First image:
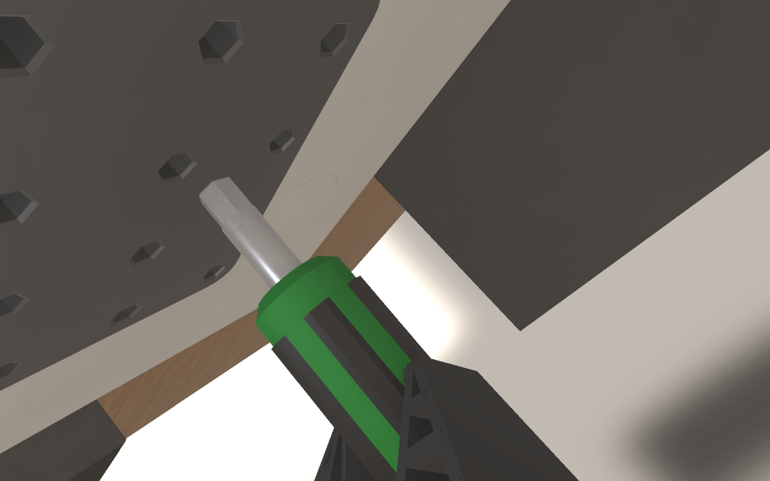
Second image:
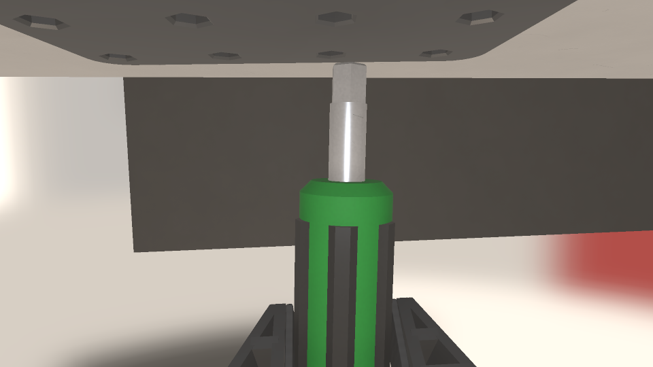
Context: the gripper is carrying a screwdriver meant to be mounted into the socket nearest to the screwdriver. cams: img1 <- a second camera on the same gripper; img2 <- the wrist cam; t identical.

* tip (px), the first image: (214,188)
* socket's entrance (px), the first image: (177,168)
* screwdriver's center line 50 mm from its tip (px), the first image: (344,346)
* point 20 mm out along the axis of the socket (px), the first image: (227,225)
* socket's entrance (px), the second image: (335,19)
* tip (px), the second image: (349,65)
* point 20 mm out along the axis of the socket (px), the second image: (336,99)
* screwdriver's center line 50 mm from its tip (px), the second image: (344,253)
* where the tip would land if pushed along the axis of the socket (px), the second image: (348,21)
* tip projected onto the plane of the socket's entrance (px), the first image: (186,157)

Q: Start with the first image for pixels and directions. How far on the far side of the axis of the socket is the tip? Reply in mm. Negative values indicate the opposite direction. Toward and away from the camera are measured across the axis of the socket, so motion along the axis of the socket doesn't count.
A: -1.7

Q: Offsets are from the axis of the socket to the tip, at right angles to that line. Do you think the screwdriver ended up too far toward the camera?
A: Yes

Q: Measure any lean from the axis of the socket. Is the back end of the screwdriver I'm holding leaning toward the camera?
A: No.

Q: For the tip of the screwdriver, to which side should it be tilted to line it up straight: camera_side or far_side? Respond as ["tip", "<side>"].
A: ["tip", "far_side"]

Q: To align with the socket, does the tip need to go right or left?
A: left

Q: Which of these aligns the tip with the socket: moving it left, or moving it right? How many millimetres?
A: left, 3.5 mm

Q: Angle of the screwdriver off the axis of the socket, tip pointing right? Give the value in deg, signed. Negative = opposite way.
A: 1
